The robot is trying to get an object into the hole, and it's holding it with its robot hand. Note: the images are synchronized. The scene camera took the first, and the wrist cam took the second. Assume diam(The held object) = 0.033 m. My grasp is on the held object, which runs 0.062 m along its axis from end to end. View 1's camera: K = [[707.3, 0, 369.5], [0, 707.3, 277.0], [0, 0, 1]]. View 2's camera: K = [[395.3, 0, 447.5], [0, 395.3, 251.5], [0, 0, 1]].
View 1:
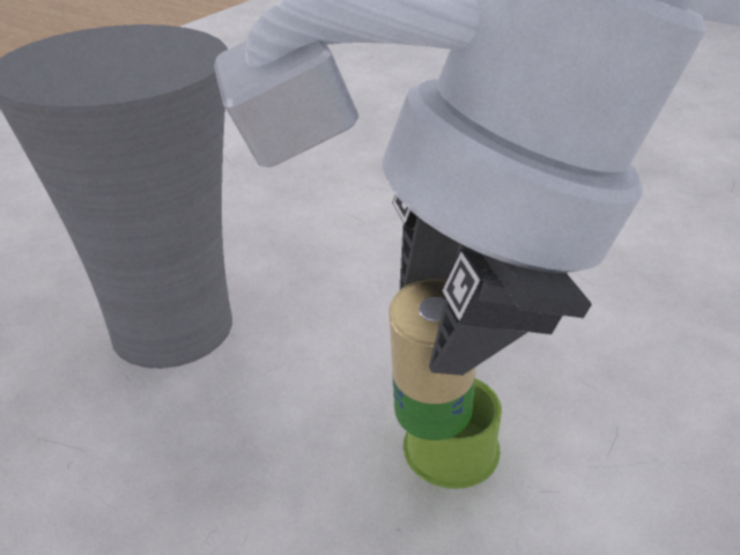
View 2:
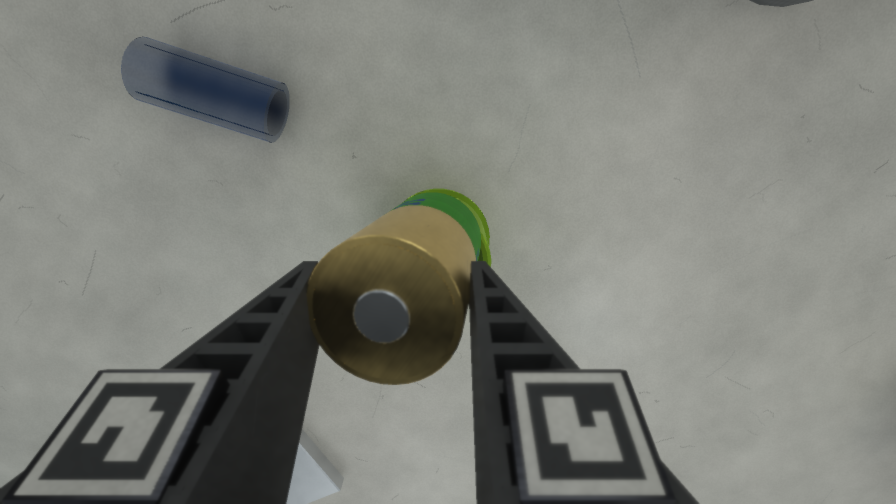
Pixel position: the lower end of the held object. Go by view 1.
(433, 407)
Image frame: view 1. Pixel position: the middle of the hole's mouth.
(455, 404)
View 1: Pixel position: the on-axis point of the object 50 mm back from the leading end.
(434, 330)
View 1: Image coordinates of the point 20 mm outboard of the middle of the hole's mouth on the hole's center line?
(458, 371)
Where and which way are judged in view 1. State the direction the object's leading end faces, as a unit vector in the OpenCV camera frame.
[0.06, 0.70, 0.71]
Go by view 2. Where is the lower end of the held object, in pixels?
(433, 239)
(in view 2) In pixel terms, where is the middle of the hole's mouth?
(437, 264)
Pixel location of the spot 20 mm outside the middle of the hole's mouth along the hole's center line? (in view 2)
(435, 289)
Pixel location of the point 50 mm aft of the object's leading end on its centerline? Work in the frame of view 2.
(396, 294)
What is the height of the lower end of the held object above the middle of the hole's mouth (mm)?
2.5 mm
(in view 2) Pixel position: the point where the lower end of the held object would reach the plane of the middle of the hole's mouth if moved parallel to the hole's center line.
(434, 237)
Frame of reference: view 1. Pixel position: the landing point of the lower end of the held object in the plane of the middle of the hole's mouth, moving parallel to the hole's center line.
(432, 411)
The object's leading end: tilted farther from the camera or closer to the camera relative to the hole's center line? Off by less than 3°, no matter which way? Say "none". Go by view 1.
Farther
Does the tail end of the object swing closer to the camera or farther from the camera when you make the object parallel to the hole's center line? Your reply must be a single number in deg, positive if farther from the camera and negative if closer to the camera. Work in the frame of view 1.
9
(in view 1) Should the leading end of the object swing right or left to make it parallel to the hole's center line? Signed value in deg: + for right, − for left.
-1
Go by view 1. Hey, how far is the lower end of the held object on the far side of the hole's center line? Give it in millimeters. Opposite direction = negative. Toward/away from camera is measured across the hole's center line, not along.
-4.9
